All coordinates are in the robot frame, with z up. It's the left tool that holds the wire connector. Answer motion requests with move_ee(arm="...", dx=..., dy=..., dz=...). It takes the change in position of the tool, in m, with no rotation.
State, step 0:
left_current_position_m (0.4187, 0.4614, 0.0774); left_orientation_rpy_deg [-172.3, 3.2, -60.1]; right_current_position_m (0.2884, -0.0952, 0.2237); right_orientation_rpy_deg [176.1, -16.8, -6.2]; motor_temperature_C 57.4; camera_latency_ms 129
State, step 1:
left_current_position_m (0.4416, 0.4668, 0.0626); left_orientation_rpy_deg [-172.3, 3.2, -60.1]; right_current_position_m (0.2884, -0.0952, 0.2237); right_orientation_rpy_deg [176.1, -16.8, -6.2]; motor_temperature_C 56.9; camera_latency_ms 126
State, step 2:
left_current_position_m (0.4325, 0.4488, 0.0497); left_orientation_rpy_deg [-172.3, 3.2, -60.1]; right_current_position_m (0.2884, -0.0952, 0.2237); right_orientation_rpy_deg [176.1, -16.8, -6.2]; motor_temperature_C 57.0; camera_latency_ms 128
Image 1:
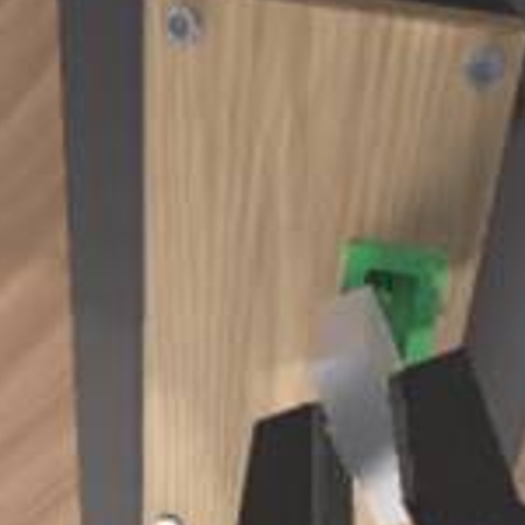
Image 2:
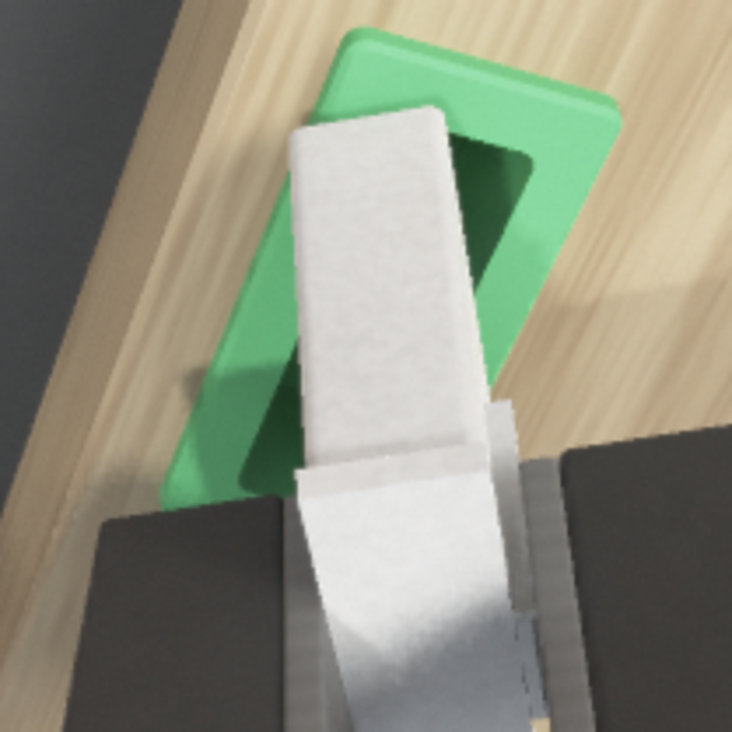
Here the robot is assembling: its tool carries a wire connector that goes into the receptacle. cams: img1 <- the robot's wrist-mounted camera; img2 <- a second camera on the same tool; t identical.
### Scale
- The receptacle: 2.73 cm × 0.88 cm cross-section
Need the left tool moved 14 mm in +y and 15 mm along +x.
move_ee(arm="left", dx=0.0150, dy=0.0140, dz=0.0000)
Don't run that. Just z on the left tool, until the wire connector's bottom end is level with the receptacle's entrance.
move_ee(arm="left", dx=0.0000, dy=0.0000, dz=-0.0010)
